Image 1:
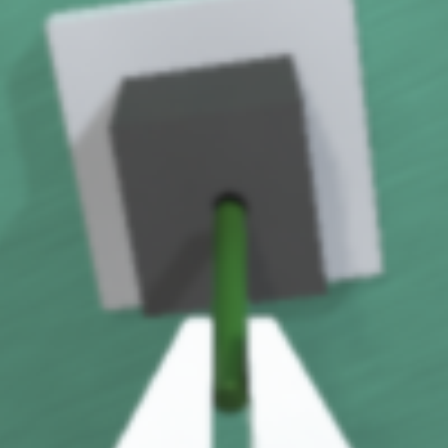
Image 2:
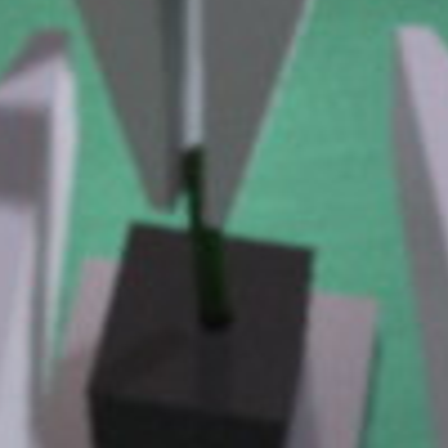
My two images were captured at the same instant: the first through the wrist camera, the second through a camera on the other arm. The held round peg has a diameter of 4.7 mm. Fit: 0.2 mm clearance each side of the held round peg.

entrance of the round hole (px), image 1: (229, 210)
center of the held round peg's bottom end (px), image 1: (228, 216)
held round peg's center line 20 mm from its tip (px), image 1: (229, 292)
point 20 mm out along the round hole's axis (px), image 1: (231, 264)
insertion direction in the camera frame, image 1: [0.00, -0.34, 0.94]
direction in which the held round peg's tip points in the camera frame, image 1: [0.00, -0.47, 0.88]
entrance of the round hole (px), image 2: (213, 316)
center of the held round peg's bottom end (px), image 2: (213, 305)
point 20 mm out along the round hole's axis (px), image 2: (215, 238)
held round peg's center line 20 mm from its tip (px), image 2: (207, 241)
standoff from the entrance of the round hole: 2.9 mm
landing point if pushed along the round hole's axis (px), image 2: (212, 316)
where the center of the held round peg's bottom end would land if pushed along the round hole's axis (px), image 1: (228, 209)

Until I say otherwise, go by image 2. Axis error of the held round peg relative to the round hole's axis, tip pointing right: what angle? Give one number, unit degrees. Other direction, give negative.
3

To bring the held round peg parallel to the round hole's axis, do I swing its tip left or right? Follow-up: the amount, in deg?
3 deg left

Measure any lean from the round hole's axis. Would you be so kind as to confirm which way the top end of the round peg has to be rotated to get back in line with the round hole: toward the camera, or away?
Away

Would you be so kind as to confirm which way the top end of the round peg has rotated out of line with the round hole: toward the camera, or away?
Toward
